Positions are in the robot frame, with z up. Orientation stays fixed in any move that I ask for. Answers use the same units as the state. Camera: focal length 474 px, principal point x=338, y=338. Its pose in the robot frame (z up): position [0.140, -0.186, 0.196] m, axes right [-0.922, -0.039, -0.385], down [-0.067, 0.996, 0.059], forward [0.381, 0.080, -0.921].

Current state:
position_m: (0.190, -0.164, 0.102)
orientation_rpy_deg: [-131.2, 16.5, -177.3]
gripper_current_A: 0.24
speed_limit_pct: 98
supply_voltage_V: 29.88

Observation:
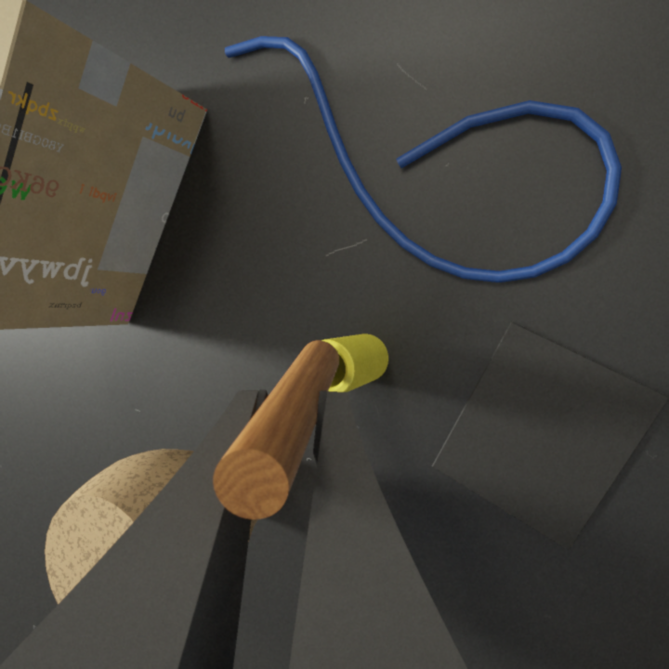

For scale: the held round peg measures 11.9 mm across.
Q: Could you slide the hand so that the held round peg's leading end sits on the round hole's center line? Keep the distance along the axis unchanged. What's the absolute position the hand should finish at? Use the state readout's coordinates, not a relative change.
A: (0.189, -0.161, 0.102)
